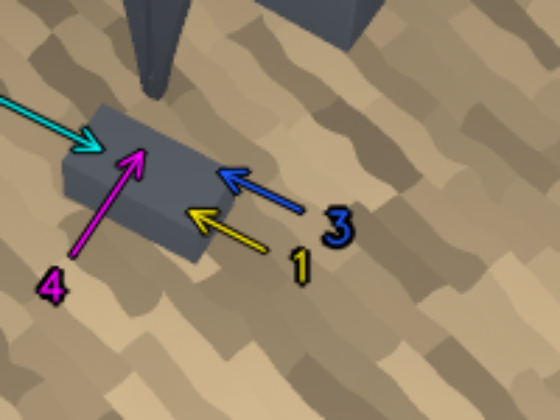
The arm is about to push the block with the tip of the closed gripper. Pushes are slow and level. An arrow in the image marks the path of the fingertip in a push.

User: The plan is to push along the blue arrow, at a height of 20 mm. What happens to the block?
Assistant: It slides, and turns counterclockwise by about 5° (seen from above).
